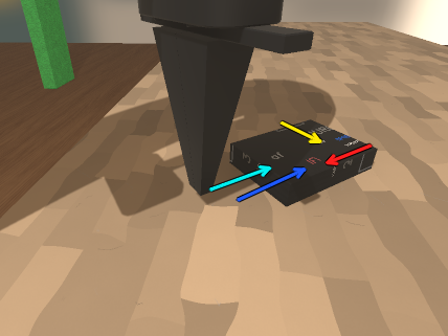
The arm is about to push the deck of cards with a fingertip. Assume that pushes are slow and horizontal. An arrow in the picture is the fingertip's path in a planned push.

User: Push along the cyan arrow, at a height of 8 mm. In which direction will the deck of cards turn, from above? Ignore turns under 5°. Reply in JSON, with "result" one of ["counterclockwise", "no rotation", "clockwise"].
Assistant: {"result": "no rotation"}
